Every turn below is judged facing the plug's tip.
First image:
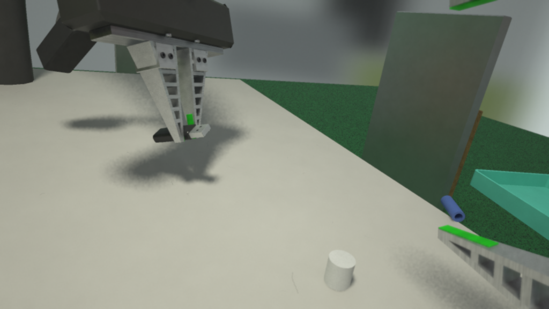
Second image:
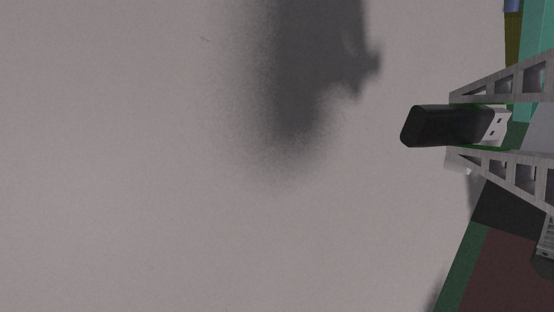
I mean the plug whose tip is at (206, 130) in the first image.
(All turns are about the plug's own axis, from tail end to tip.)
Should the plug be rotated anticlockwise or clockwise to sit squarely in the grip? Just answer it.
Clockwise
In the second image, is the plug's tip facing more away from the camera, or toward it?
Away
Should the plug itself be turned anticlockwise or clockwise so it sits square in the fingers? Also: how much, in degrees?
25° clockwise
